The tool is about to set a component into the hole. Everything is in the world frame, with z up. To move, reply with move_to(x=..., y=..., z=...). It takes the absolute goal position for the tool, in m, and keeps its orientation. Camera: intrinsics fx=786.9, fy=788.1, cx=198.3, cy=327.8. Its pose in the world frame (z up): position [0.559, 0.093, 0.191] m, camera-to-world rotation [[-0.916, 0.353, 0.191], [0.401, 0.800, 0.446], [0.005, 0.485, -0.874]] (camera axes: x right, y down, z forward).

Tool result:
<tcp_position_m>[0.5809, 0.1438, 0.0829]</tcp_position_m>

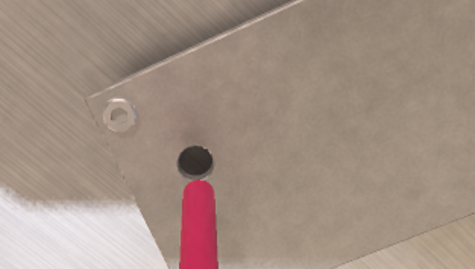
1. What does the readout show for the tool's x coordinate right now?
0.5809 m

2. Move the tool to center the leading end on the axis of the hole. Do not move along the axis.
move_to(x=0.5801, y=0.1406, z=0.0829)
